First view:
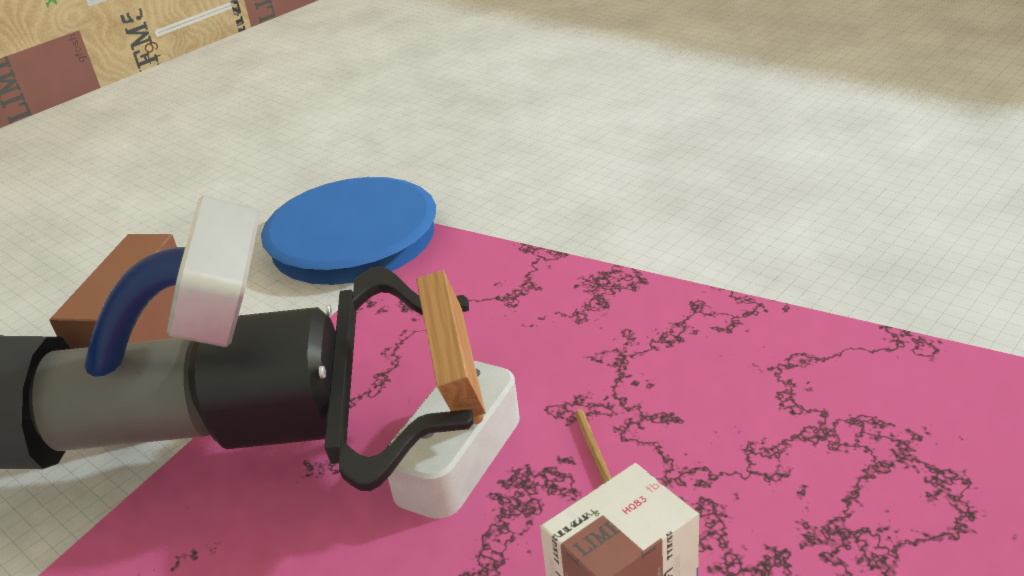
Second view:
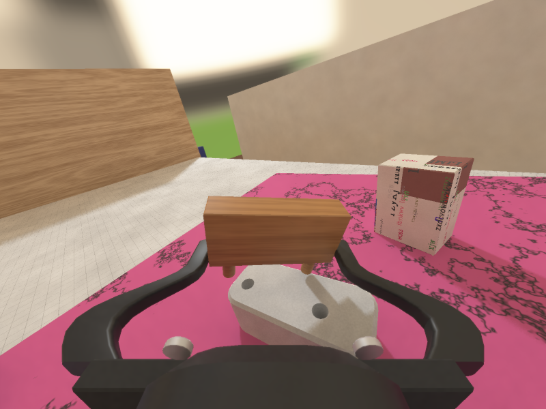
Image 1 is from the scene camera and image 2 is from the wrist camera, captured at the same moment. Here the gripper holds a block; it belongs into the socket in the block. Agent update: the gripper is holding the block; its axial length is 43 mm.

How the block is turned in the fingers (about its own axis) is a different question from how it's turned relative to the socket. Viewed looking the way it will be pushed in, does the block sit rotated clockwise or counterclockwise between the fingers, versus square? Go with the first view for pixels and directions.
counterclockwise
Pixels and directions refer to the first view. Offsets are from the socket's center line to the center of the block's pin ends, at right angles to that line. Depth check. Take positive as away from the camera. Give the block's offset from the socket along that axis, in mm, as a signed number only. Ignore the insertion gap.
+3.2
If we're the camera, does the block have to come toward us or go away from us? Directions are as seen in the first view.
toward us
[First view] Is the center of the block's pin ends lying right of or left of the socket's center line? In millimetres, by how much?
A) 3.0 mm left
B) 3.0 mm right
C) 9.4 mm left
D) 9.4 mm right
D
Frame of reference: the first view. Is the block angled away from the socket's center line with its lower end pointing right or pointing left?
right
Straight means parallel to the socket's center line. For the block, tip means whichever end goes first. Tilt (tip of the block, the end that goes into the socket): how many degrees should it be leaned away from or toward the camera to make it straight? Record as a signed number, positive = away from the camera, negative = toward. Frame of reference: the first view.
-16°
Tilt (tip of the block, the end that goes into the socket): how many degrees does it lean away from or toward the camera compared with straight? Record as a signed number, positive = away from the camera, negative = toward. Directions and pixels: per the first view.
16°
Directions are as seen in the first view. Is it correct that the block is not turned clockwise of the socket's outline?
Yes
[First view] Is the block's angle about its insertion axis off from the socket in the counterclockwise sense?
Yes.
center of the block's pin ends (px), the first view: [468, 379]
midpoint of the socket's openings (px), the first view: [450, 401]
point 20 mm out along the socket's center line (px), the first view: [443, 367]
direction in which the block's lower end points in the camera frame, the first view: [0.23, 0.59, 0.78]
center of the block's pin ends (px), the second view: [268, 271]
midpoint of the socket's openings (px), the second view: [279, 295]
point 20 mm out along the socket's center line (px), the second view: [272, 266]
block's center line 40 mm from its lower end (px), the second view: [278, 211]
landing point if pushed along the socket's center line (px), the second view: [271, 282]
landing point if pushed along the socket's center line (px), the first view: [470, 393]
